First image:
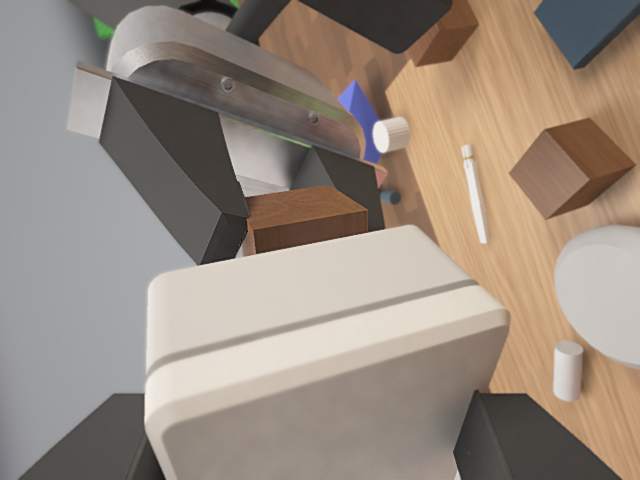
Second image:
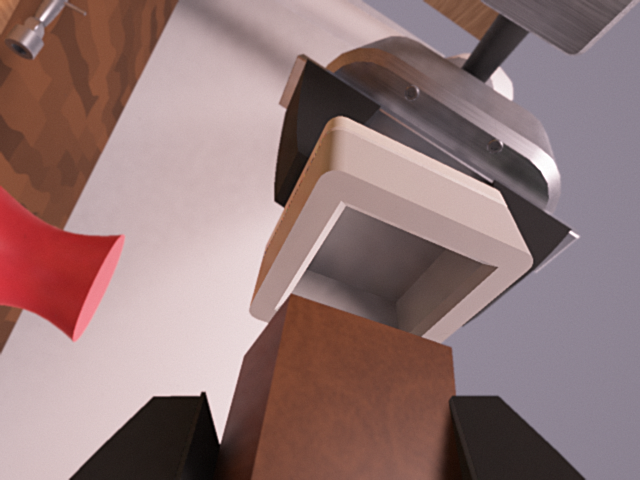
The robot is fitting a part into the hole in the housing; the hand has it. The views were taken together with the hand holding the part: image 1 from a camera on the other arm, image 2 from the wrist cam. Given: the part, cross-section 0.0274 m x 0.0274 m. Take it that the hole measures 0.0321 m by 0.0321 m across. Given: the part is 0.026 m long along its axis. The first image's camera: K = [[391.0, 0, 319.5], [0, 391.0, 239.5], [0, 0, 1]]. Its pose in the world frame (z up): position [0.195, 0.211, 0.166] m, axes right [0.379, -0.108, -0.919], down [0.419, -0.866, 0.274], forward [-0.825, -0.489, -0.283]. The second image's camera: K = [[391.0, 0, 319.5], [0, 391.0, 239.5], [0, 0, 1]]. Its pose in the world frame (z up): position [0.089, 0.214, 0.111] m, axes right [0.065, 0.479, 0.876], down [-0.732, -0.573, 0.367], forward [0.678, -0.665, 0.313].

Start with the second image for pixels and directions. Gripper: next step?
Tilt the part's rear end 4.3 degrees to the right and 9.5 degrees toward the viewer, pivoting on its leading end. Shift the part 8 mm to the right and 6 mm away from the viewer. Then slide it straight in.

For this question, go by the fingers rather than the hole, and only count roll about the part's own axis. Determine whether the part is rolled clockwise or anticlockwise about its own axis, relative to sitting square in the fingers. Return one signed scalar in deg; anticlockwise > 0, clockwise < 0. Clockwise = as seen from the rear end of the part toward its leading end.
-23.7
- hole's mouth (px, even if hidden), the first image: (302,346)
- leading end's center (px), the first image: (316,273)
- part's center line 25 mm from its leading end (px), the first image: (288,236)
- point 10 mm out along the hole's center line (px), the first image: (288,312)
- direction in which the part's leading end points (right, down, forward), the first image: [0.34, 0.35, -0.87]
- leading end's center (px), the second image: (337,351)
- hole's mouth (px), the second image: (377,290)
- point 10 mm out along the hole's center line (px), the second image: (379,327)
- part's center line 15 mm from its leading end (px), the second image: (326,444)
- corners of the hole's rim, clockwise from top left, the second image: (345,211), (485,269), (400,348), (284,308)
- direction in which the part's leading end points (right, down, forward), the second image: [0.13, -0.77, 0.63]
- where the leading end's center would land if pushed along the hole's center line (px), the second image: (340,272)
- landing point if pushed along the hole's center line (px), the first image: (348,330)

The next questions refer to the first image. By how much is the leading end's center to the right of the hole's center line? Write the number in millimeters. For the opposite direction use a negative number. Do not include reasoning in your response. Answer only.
+10

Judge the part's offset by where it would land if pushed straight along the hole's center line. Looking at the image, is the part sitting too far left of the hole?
No
